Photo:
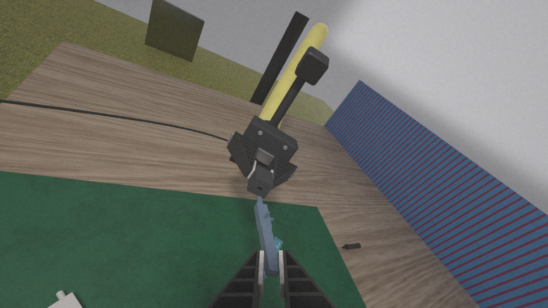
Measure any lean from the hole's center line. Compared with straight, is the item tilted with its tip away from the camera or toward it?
It's tilted with its tip toward the camera.

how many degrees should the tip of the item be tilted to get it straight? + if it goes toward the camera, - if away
-3°

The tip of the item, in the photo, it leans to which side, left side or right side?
left

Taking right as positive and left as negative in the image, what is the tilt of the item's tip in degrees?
-10°
